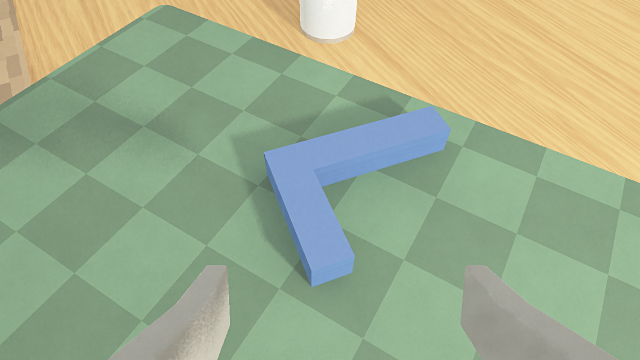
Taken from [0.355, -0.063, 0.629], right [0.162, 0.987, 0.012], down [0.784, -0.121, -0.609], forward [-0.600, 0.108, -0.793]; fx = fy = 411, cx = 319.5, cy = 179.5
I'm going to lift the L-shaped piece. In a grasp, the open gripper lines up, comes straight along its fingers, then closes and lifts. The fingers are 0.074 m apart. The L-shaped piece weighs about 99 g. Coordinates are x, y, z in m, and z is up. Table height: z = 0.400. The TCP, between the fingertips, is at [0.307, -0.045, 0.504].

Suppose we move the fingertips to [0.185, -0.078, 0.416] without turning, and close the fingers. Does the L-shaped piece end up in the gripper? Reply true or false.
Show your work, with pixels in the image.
Open fingertips: [194, 176] and [307, 177]
Their height above the table: 0.016 m
Way in: a finger hits the L-shaped piece at [309, 201].
Answer: false
